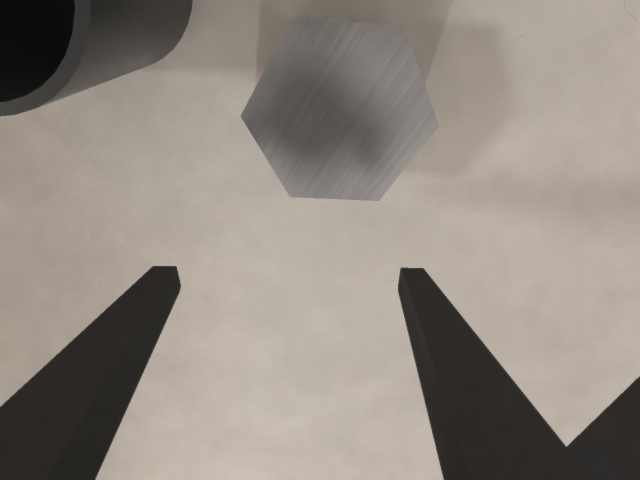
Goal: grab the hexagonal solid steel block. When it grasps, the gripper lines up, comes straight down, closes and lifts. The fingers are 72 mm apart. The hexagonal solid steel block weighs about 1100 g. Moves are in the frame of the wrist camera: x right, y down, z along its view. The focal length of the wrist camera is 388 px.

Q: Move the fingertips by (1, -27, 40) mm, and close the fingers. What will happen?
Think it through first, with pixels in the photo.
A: Open fingertips: (216, 203) and (383, 204)
Their height above the table: 39 mm
Way in: clear.
Between the pads: nothing. They close 2 mm short of it.
Answer: The fingers miss it, and close on air.

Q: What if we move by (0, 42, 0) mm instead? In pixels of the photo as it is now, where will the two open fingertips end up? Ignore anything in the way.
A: (178, 404) and (399, 405)

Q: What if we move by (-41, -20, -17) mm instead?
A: (12, 211) and (267, 212)

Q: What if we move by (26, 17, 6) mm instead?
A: (261, 324) and (472, 325)

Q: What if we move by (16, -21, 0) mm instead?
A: (229, 212) and (449, 214)
